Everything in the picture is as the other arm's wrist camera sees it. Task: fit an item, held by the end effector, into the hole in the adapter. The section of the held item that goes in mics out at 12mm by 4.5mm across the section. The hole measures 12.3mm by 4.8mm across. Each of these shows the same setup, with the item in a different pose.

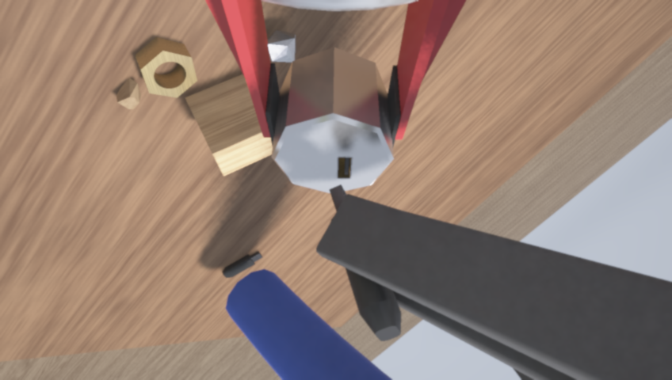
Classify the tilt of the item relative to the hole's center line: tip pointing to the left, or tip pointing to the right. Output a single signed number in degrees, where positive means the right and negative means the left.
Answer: -15.5

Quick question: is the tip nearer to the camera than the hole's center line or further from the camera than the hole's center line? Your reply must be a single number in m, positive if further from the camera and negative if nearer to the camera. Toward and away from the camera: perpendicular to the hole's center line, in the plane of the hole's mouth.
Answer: -0.0008

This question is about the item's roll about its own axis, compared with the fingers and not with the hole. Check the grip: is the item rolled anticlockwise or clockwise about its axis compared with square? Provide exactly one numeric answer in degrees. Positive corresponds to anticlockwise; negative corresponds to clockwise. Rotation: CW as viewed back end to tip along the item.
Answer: -5.4

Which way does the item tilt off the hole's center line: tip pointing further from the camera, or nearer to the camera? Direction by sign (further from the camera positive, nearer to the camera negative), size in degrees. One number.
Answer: 2.0
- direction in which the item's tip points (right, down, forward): [-0.26, -0.76, 0.59]

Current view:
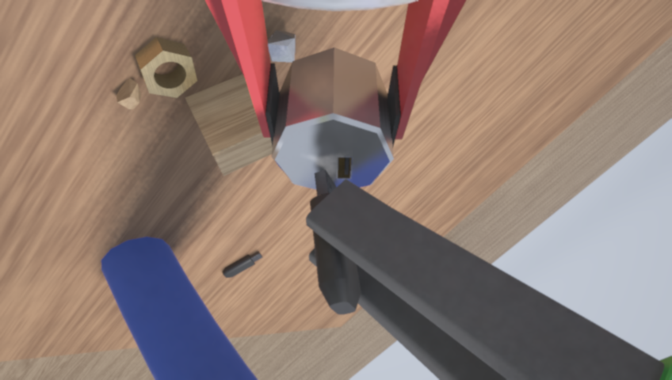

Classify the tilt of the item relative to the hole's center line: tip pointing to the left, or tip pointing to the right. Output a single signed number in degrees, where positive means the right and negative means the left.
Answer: -7.4

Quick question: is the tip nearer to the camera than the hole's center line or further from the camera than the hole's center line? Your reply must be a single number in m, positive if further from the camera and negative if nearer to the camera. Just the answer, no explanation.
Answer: 0.0058

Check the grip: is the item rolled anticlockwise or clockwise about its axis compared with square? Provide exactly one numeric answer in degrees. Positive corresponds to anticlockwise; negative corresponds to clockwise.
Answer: 20.6

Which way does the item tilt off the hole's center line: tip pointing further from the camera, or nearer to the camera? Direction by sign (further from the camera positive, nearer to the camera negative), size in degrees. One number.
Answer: -0.5
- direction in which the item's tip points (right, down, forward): [-0.12, -0.81, 0.57]

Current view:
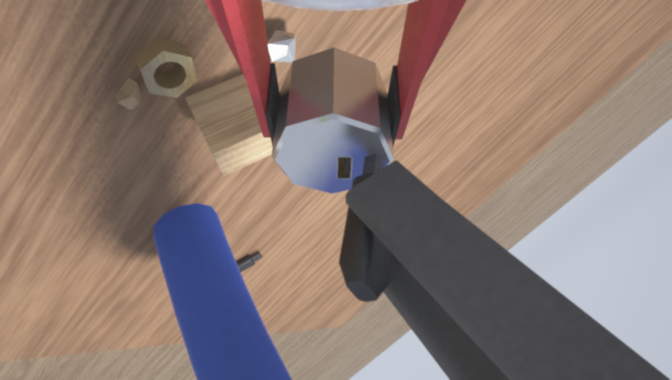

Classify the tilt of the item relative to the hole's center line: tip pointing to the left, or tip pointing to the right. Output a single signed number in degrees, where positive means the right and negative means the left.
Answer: 7.8

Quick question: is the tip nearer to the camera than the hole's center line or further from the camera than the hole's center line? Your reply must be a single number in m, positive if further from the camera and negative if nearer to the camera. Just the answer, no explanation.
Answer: -0.0031

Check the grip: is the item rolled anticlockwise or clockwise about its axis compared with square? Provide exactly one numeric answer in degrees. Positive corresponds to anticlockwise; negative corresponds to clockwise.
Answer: 30.3

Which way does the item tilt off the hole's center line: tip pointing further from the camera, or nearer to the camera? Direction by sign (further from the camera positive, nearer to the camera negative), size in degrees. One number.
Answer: 6.8
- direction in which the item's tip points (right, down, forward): [0.15, -0.74, 0.66]

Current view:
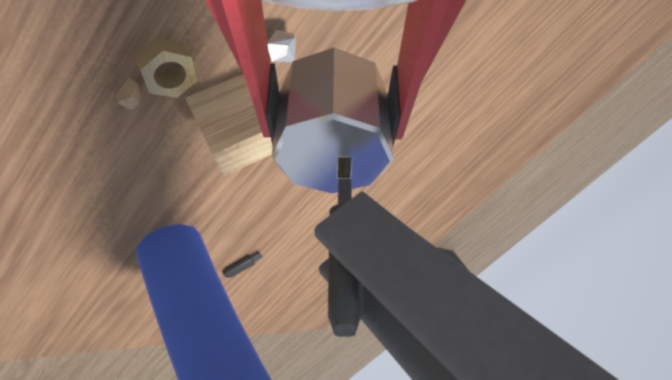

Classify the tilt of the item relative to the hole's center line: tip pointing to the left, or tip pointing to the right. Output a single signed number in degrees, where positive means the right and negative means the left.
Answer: 0.0

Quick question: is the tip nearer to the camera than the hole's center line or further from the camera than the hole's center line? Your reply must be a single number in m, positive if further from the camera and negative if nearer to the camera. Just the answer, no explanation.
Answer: 0.0000

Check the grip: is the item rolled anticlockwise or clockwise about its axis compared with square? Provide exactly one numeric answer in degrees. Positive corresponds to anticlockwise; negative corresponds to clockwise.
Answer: -2.0

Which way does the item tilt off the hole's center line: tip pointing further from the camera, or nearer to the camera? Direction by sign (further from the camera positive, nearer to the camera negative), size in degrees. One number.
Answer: 0.0
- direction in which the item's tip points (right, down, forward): [0.01, -0.81, 0.58]

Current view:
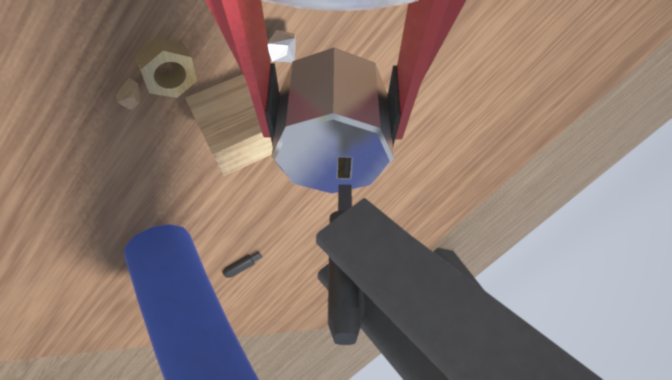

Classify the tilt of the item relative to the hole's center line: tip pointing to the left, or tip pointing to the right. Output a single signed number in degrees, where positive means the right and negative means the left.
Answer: 0.0

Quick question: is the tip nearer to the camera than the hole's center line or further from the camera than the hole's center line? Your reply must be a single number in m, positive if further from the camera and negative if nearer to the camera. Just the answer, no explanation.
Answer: 0.0000

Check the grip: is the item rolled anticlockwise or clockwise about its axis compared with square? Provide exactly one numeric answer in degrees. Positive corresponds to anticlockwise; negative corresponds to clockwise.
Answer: 0.0

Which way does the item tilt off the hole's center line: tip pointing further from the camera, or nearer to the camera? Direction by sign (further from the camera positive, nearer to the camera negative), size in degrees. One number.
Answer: 0.0
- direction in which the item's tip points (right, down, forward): [0.01, -0.81, 0.58]

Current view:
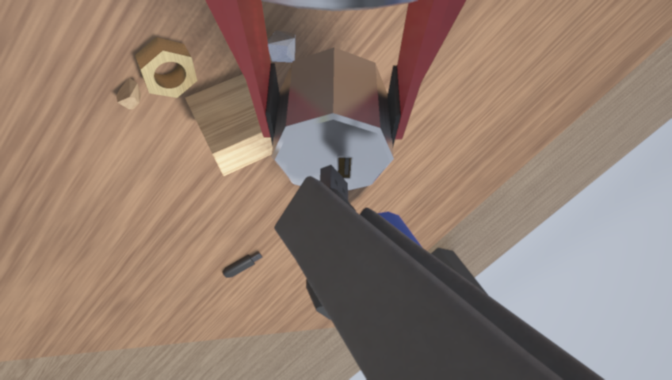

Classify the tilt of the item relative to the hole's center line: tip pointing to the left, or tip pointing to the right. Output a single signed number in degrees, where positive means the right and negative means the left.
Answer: 0.0

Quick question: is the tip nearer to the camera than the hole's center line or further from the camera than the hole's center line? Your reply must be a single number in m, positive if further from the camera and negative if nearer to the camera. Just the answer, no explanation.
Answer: -0.0036

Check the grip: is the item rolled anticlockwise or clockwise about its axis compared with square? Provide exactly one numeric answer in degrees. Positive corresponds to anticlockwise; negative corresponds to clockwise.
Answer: -13.6

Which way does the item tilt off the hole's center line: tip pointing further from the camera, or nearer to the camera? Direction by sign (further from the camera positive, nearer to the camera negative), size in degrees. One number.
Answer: 2.3
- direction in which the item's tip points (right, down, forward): [0.01, -0.79, 0.62]

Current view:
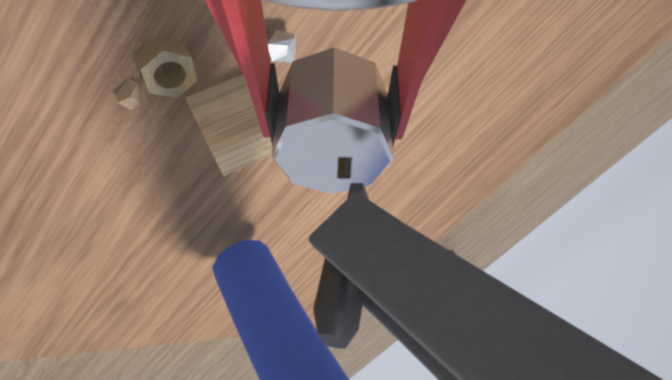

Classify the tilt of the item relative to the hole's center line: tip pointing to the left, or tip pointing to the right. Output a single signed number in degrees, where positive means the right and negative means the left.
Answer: 10.4

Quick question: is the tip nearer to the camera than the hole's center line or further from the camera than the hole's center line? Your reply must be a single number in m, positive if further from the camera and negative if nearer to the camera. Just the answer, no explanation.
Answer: -0.0042

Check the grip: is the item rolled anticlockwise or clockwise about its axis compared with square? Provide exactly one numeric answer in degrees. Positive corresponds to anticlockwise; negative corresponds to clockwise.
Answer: 0.3

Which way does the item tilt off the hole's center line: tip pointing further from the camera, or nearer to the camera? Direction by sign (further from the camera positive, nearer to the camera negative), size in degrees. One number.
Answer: 0.6
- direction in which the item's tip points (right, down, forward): [0.19, -0.80, 0.58]

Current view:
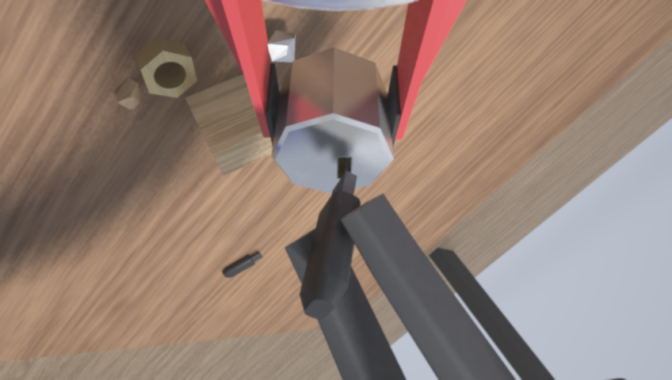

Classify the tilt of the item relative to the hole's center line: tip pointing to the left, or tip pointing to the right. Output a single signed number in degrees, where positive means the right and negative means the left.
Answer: 8.3

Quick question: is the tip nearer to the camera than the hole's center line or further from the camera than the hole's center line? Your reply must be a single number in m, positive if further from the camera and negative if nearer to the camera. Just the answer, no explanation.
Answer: 0.0000

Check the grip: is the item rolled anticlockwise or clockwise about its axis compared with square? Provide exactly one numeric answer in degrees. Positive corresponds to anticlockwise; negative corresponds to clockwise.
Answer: 22.8

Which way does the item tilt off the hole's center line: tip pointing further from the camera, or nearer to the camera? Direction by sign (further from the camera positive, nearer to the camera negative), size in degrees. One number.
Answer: 8.5
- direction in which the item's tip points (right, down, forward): [0.15, -0.71, 0.69]
